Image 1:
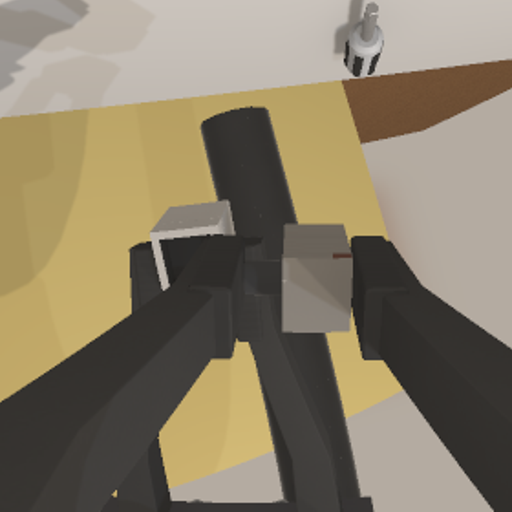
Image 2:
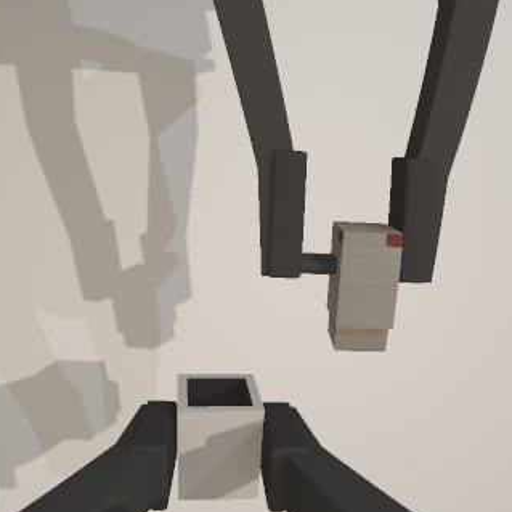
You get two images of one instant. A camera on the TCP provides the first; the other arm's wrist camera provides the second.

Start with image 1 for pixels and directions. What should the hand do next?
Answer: Turn the gripped piece 9.4° counterclockwise, as seen from its tail end. Move the gripped piece 33.6 mm left and 17.5 mm away from the camera. Then guide it straight in.
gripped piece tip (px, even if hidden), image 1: (312, 247)
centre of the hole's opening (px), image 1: (189, 261)
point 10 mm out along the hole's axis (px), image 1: (183, 274)
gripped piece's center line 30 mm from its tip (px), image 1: (316, 293)
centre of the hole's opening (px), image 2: (218, 391)
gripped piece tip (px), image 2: (355, 342)
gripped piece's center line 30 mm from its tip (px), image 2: (365, 234)
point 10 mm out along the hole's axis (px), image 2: (219, 356)
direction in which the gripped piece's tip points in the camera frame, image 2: [-0.03, 0.98, 0.18]
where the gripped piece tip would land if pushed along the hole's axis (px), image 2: (350, 380)
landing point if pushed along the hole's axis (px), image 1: (311, 234)
